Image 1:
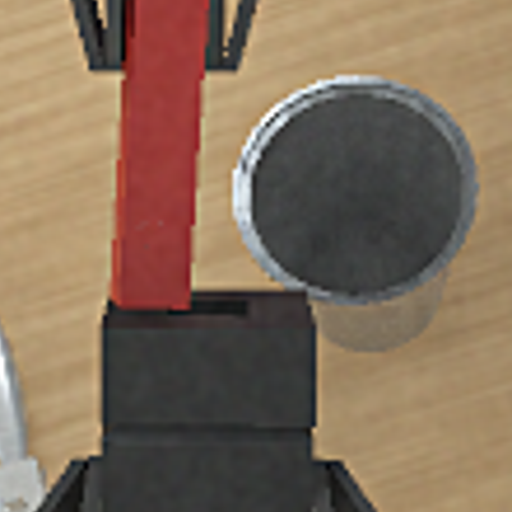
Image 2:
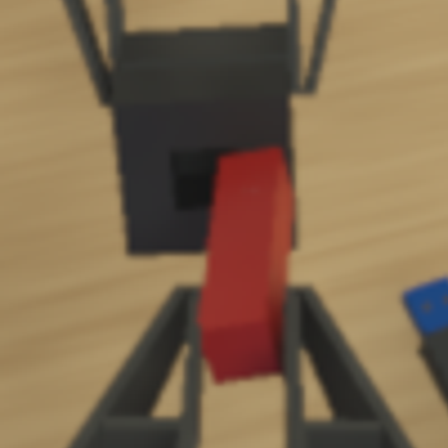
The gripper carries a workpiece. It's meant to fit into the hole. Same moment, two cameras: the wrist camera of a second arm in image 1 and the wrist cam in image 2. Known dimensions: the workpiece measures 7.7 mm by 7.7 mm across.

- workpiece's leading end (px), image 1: (148, 302)
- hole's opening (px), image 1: (208, 307)
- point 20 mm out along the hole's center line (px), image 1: (209, 123)
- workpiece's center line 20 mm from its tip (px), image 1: (159, 118)
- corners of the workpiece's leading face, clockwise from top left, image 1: (109, 296), (177, 298), (188, 309), (118, 306)
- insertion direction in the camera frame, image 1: [0.00, 0.98, 0.18]
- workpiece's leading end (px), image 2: (257, 177)
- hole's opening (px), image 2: (206, 179)
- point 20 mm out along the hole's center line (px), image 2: (201, 263)
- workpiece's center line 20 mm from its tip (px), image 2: (248, 269)
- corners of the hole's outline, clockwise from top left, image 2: (169, 150), (238, 147), (242, 207), (174, 210)
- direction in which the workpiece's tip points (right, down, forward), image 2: [0.07, -0.52, 0.85]
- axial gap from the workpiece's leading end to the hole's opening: 0.5 mm
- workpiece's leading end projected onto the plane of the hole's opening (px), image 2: (257, 175)
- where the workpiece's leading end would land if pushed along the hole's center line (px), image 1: (148, 307)
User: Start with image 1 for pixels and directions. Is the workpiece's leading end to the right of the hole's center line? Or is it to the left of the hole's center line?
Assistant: left
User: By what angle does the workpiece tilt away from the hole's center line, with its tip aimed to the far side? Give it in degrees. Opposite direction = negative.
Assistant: -3
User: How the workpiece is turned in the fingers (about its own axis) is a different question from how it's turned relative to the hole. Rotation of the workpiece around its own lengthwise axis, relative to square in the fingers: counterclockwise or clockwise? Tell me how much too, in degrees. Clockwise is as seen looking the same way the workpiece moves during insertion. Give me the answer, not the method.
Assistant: 14° counterclockwise
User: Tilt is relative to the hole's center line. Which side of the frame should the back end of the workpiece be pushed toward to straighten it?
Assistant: Left
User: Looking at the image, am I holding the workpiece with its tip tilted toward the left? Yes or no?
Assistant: Yes
